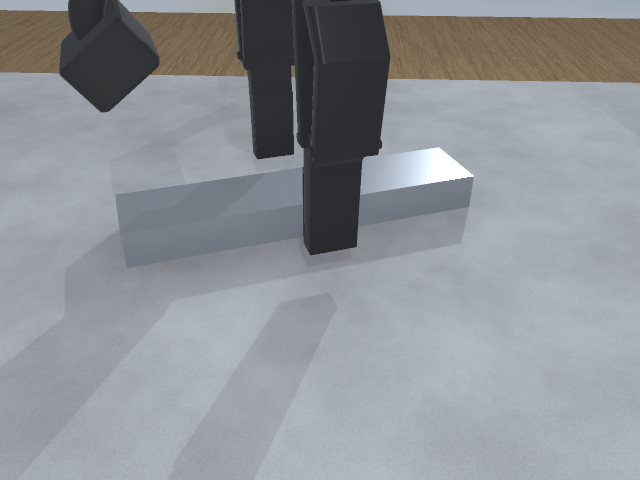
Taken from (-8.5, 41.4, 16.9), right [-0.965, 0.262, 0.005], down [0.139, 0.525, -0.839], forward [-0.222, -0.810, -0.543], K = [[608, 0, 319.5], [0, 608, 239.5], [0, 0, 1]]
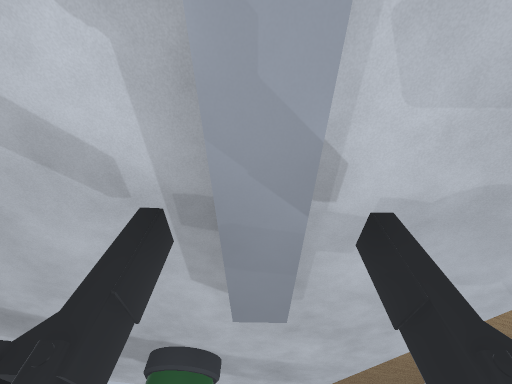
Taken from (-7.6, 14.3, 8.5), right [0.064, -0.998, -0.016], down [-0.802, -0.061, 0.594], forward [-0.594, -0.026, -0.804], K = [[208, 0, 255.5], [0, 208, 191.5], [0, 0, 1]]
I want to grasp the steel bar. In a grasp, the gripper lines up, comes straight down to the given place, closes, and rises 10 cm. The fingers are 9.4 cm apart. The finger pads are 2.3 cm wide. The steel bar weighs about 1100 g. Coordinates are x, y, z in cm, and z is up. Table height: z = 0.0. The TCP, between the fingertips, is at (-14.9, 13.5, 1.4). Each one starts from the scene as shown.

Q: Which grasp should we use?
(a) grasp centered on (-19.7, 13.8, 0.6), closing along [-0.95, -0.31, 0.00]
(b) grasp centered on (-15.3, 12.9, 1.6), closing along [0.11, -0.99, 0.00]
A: (b)
